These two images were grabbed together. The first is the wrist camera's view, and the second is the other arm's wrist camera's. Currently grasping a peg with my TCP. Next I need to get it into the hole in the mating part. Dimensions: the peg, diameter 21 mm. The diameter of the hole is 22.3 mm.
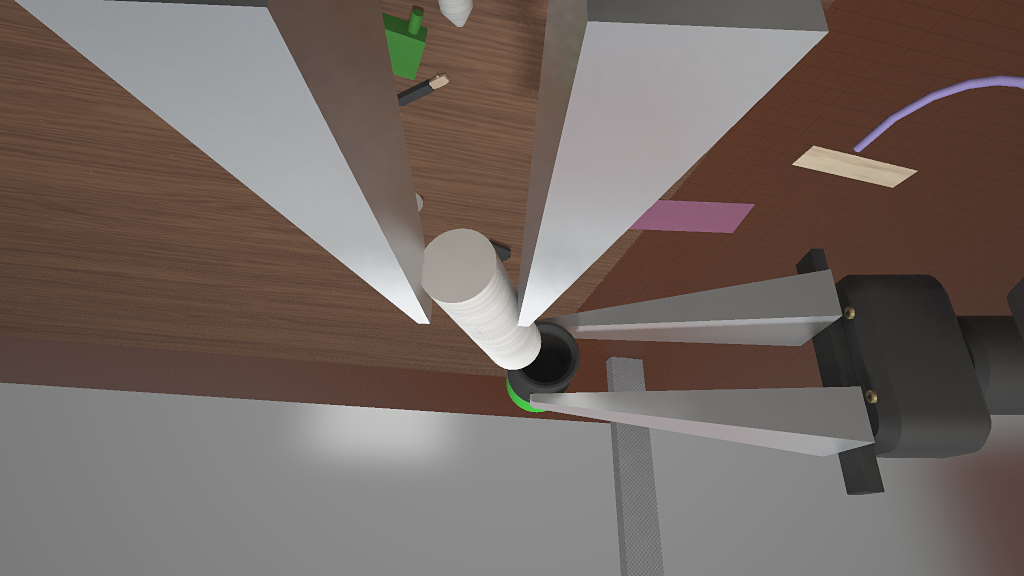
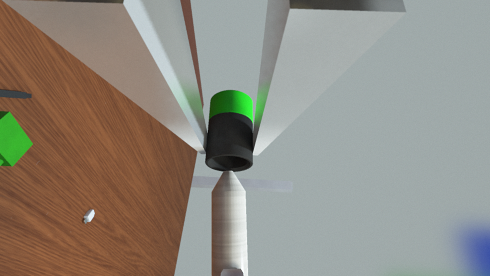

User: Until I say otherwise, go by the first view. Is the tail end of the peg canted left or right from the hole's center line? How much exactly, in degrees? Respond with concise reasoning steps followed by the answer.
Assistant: Tip at (520, 351)
50 mm back along its center line: (490, 310)
If it were straight, that would be at (528, 303)
The difference has a component of 35.3 px left
At about 3.13 px/mm, that's 35.3 / 3.13 = 11.3 mm
Its tail end leans asin(11.3 / 50) = 13° that way, so its tip points right
Answer: 13 degrees left

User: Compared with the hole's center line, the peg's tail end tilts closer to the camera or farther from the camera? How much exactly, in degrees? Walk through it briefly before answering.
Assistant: Tip at (520, 351)
50 mm back along its center line: (490, 310)
If it were straight, that would be at (528, 303)
The difference has a component of 14.8 px closer to the camera
At about 2.91 px/mm, that's 14.8 / 2.91 = 5.1 mm
Its tail end leans asin(5.1 / 50) = 6° that way, so its tip points farther from the camera
Answer: 6 degrees closer

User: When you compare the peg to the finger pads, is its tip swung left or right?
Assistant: Right

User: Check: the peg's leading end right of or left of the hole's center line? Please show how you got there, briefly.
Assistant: Tip at (520, 351), hole at (544, 354)
Gap along the axis ≈ 0.9 mm
Pushed straight in, it lands at (520, 351)
Its miss has a component of 24.6 px left
Scale that way ≈ 2.48 px/mm
Offset = 24.6 / 2.48 = 9.9 mm
Answer: Left

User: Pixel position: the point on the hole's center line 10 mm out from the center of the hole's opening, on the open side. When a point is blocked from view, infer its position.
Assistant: (547, 346)

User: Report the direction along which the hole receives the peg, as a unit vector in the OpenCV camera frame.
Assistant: [-0.04, 0.41, 0.91]

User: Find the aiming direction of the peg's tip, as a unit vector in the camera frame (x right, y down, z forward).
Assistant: [0.20, 0.36, 0.91]

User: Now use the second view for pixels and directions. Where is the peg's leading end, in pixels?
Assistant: (228, 171)

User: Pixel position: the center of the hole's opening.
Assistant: (229, 164)

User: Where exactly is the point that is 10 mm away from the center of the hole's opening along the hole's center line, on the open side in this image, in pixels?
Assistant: (228, 180)

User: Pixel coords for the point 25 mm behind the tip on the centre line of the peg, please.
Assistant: (228, 212)

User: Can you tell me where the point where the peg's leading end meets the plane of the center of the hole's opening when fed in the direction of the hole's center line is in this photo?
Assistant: (228, 169)
